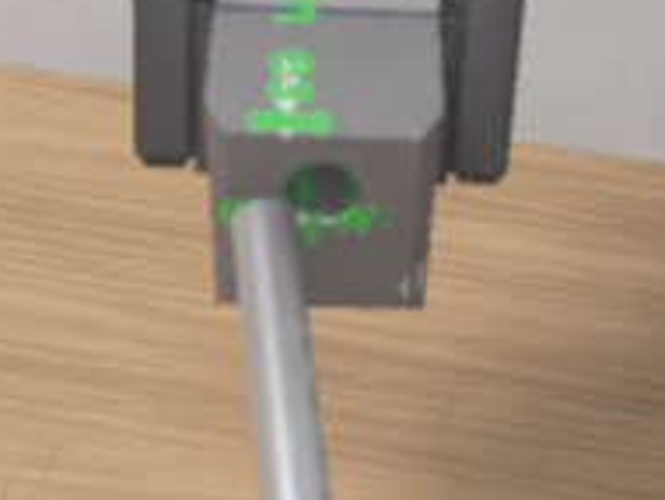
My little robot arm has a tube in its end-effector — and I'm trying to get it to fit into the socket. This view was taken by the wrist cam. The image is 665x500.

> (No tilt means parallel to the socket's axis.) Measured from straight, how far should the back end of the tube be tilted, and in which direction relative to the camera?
7°, toward the camera
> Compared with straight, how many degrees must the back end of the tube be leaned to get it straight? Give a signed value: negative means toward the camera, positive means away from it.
-7°
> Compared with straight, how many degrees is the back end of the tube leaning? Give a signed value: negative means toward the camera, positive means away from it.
+7°
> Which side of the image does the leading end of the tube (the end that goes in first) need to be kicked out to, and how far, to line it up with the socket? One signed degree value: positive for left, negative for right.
-7°
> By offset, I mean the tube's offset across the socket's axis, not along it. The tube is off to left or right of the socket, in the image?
Left
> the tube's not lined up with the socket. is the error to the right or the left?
to the left
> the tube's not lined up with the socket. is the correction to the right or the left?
to the right
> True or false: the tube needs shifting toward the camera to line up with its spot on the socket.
True
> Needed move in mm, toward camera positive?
3.8 mm
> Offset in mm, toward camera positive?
-3.8 mm
